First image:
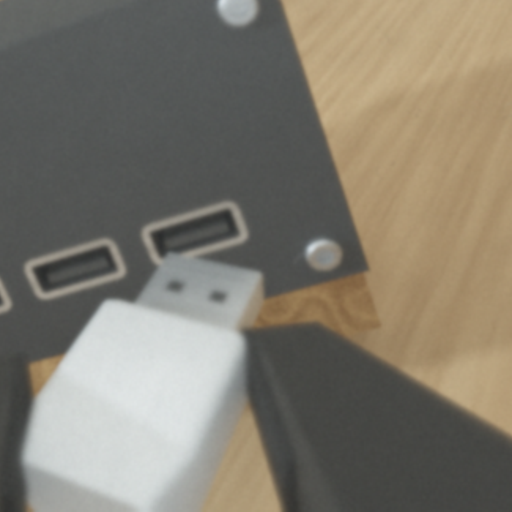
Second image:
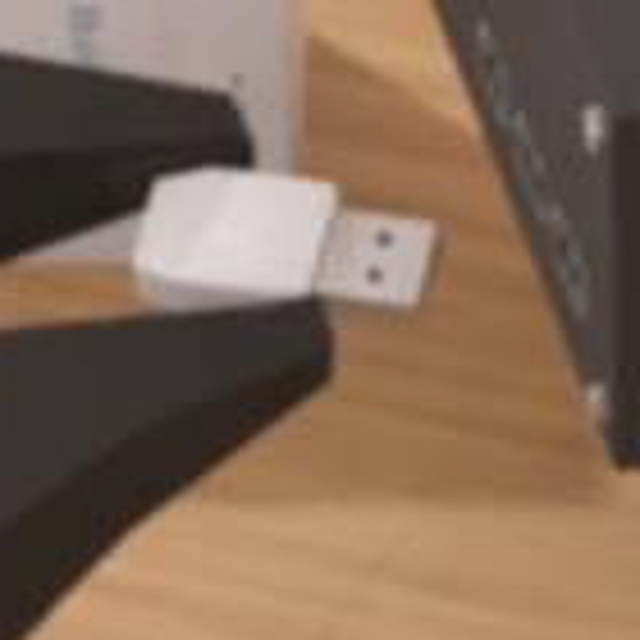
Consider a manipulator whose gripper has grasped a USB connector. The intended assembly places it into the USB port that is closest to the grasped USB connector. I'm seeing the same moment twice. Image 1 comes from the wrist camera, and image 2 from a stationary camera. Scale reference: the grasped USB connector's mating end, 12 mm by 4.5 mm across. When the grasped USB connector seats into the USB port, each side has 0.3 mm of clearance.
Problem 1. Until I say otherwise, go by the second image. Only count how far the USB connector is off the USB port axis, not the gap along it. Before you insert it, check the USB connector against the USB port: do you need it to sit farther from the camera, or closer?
Farther
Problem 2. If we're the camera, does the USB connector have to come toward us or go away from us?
away from us
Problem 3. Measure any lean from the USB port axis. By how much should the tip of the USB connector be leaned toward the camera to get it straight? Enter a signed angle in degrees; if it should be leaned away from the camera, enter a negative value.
-19.0°
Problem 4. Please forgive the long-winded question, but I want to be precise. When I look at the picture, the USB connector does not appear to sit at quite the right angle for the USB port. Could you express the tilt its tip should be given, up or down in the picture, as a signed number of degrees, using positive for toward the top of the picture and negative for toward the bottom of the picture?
+15.9°
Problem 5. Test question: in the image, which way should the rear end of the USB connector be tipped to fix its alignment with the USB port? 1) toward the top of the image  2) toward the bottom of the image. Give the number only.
2
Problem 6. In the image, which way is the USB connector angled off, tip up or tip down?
Tip down
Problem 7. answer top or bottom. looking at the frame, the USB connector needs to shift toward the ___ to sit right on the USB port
bottom
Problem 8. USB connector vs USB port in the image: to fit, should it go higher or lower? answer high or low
low
